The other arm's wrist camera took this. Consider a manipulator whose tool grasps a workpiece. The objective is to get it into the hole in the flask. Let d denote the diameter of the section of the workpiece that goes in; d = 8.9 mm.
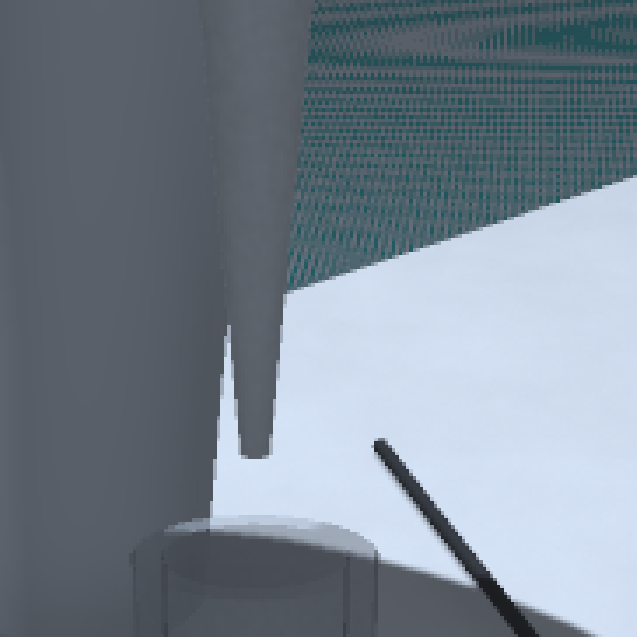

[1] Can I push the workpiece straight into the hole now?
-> Yes. It's lined up and straight, so push it straight in.
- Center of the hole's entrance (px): (255, 554)
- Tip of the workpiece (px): (255, 454)
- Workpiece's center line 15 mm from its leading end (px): (255, 196)
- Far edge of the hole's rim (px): (255, 524)
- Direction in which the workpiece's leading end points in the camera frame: [0.00, 0.92, 0.40]
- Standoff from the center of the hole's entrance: 6.4 mm
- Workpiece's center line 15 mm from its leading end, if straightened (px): (255, 196)
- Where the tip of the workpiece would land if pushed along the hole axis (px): (255, 554)
